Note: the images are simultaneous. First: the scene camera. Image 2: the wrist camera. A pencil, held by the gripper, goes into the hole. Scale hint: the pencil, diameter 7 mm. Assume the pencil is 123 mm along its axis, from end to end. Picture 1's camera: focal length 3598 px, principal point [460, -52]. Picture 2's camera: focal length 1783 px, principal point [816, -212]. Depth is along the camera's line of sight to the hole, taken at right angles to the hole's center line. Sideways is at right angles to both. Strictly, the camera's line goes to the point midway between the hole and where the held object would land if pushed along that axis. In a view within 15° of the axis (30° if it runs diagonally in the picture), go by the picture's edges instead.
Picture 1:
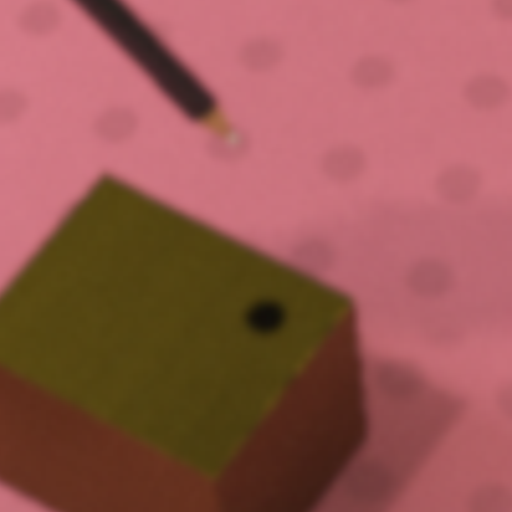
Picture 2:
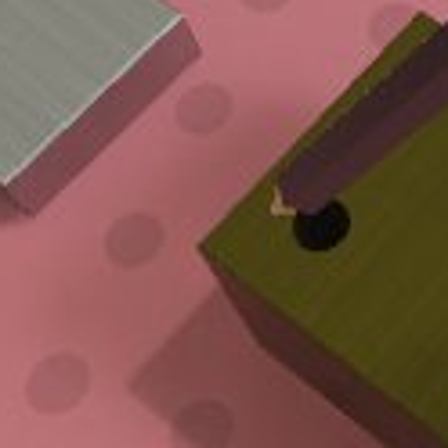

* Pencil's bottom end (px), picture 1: [236, 142]
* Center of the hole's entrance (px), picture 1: [265, 316]
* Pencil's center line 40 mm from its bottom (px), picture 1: [108, 9]
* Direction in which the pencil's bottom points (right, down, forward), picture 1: [0.50, 0.59, 0.64]
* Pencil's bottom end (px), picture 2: [275, 210]
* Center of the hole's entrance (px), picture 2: [321, 224]
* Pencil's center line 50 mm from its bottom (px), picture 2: [434, 74]
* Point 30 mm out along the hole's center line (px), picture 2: [282, 139]
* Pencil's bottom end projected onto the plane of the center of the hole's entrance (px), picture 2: [324, 307]
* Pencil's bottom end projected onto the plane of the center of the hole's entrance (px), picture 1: [253, 265]
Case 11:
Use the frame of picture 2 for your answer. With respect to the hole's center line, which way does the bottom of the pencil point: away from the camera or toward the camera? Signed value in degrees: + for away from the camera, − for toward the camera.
18
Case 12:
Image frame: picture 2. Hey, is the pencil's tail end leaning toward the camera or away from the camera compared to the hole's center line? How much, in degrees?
Toward, 18 degrees
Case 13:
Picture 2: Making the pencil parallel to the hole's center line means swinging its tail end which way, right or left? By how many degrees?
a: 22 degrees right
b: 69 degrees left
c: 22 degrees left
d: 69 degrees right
c
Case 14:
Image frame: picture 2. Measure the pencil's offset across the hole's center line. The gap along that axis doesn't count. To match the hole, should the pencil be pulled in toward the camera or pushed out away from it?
Pushed out
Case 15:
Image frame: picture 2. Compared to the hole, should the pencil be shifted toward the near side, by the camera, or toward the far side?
Toward the far side, 11 mm.
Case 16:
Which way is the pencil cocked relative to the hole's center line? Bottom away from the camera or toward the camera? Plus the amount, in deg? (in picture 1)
Toward, 6 degrees
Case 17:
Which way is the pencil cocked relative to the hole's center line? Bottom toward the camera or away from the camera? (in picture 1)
Toward
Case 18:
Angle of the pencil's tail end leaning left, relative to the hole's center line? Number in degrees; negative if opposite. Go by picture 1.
27
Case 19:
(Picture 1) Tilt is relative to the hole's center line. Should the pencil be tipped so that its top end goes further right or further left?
right
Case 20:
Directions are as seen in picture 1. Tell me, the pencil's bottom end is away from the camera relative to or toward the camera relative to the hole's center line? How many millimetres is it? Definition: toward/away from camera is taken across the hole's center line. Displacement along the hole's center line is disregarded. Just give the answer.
Away, 12 mm
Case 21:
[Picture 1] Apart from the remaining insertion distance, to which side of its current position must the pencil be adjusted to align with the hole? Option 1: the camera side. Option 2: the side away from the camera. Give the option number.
1
